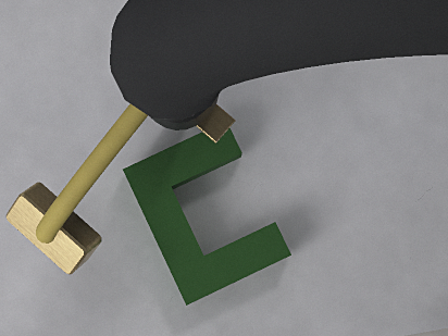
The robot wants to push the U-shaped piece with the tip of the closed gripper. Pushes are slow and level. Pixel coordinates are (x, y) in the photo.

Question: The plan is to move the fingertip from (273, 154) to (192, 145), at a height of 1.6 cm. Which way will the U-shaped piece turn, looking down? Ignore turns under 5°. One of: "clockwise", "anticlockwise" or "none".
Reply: anticlockwise
